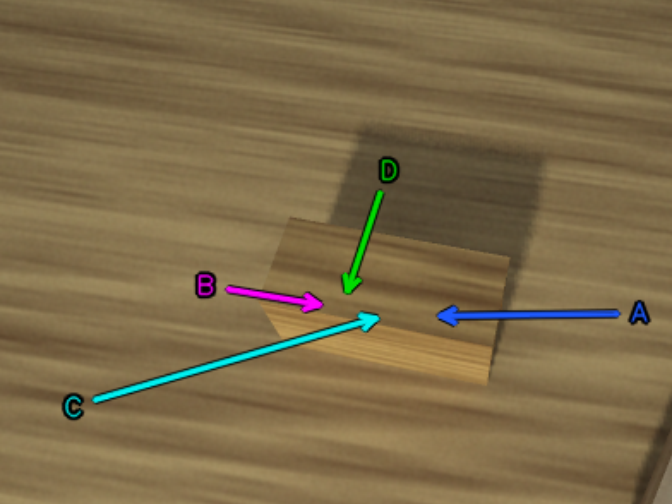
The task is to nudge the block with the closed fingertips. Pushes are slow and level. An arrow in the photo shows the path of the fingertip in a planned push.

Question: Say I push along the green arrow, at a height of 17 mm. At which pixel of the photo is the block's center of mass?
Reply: (390, 303)

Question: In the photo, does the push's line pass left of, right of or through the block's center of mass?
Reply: Left of it

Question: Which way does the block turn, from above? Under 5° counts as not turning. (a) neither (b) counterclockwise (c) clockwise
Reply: b
